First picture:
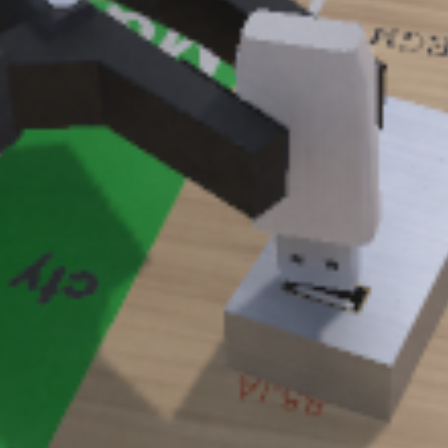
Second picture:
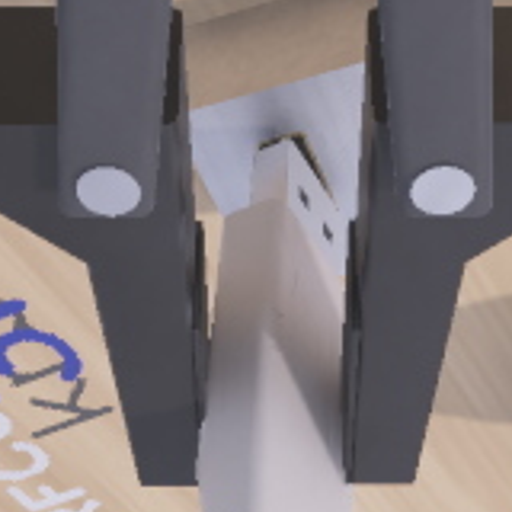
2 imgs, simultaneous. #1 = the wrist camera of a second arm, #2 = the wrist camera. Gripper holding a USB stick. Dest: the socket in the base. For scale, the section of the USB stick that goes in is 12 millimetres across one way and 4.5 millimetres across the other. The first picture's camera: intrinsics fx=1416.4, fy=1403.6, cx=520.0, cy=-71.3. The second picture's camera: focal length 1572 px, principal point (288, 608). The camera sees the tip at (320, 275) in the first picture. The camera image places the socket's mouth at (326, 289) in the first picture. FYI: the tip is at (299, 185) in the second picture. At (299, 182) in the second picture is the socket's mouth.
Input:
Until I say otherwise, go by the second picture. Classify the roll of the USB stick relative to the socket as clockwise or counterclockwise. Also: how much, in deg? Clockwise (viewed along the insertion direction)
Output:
counterclockwise, 9°
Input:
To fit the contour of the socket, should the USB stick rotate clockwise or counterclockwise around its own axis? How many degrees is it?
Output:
clockwise, 9°
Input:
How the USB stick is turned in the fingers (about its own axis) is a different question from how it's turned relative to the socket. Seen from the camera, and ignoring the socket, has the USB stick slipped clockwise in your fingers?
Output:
No
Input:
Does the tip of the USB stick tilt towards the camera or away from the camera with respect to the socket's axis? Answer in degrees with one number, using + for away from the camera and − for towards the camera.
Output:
+1
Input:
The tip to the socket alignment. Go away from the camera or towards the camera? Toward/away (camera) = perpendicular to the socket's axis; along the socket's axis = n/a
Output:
away
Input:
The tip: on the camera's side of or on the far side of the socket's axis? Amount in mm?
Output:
camera's side, 1.4 mm
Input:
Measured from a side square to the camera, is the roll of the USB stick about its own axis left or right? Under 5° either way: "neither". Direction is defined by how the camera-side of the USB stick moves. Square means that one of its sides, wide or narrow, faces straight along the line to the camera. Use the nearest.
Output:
left
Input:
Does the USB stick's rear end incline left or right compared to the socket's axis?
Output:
left
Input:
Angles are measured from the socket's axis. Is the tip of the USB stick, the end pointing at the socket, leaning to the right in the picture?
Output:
Yes
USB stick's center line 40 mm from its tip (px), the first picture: (306, 83)
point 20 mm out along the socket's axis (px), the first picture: (326, 197)
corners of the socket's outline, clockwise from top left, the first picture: (297, 266), (369, 289), (357, 312), (283, 288)
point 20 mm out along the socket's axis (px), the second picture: (297, 322)
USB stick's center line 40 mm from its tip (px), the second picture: (278, 484)
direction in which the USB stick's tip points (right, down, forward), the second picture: [0.05, -0.83, 0.55]
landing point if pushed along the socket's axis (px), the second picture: (299, 172)
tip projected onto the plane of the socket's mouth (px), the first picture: (320, 284)
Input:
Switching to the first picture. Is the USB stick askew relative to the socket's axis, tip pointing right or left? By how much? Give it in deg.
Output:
right, 2°
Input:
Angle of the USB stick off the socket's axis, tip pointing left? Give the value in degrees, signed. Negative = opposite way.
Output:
-2
